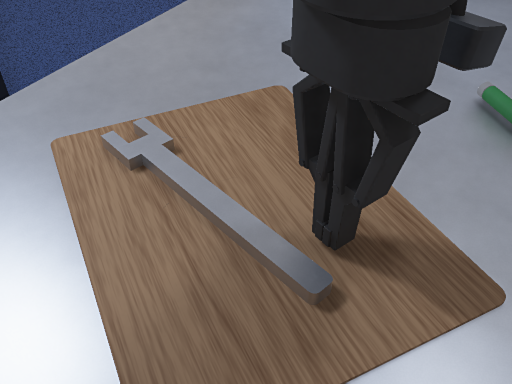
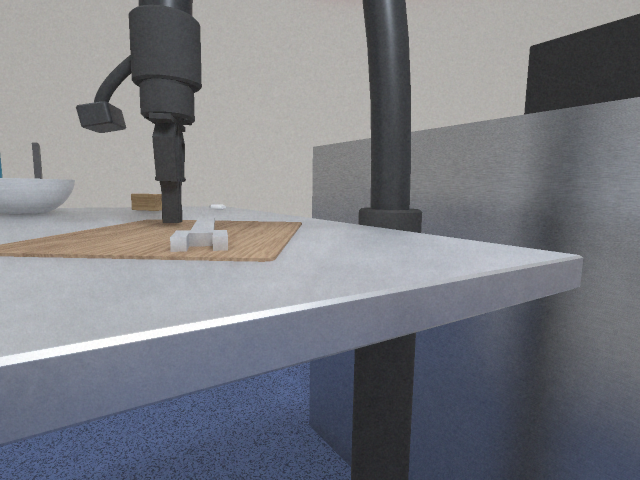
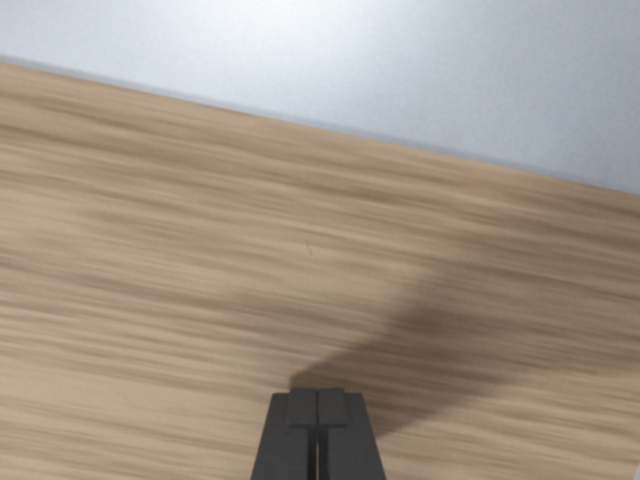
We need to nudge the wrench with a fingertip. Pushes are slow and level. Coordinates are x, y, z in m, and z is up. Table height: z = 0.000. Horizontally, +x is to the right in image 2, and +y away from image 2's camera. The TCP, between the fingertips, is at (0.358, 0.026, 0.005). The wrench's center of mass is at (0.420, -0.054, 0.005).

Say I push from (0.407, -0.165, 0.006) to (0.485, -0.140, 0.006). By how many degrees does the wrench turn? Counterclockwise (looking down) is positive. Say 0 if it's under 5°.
27
